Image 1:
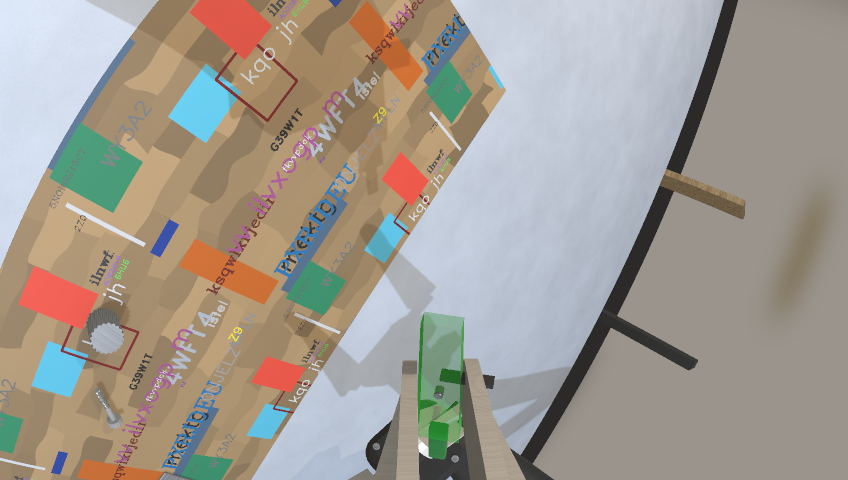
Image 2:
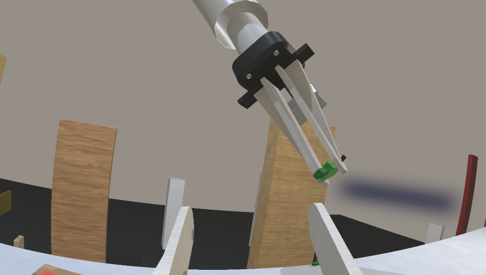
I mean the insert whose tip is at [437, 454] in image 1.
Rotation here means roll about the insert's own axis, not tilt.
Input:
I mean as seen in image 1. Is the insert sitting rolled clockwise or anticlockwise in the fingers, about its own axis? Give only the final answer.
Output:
clockwise

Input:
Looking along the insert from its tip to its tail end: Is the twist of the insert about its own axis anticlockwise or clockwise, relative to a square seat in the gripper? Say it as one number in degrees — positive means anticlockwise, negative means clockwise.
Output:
14
